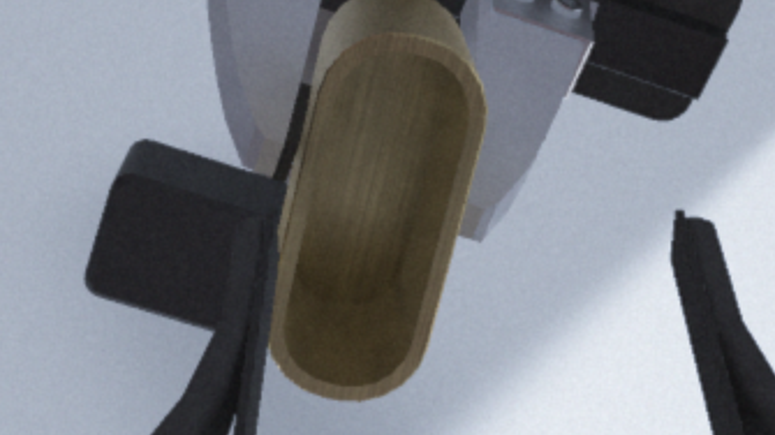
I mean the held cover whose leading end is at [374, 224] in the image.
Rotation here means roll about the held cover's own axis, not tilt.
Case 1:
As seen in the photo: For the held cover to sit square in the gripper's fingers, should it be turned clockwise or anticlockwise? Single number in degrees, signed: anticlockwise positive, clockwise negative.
-6
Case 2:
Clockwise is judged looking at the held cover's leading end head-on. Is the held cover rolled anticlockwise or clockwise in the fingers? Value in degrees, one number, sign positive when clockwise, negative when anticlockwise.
-6
